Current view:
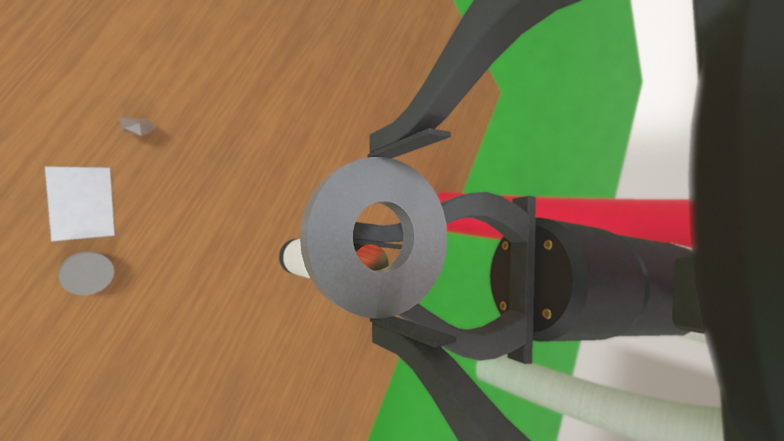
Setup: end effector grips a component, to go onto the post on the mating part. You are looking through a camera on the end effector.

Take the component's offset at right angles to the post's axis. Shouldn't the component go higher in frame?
No
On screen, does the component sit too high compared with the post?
Yes
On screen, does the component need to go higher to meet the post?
No
